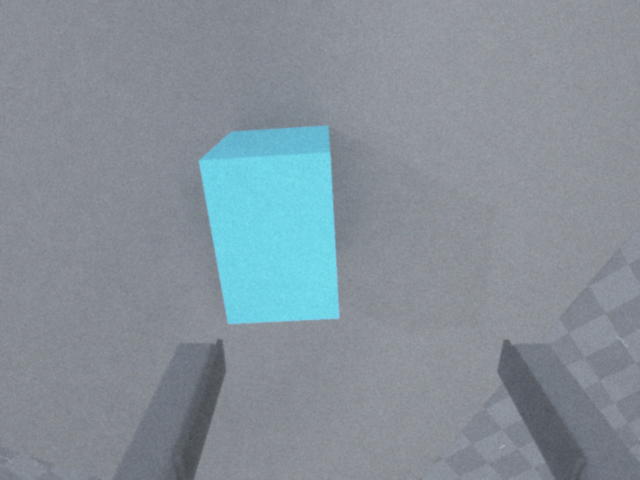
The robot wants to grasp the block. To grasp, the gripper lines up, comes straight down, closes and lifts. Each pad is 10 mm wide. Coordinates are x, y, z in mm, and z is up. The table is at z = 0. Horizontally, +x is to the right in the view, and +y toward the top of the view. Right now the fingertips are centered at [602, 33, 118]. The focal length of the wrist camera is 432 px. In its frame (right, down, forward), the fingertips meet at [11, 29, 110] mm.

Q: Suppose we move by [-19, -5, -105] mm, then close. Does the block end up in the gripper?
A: Yes
